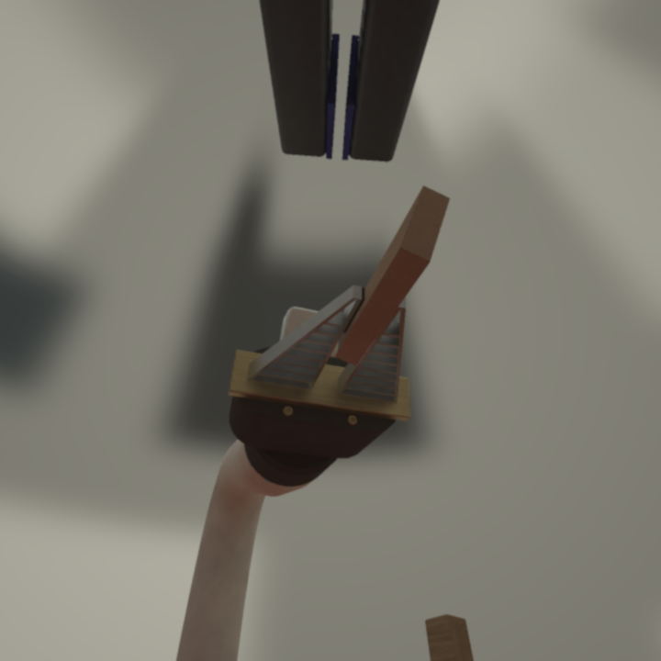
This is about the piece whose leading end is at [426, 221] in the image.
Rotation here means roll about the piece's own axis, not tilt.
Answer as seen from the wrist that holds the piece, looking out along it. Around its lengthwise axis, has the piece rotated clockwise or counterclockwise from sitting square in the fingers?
Counterclockwise
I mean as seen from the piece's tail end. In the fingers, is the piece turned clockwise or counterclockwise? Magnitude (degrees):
17° counterclockwise
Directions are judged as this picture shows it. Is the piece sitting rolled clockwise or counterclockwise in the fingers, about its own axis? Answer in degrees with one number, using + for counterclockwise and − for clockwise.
-17
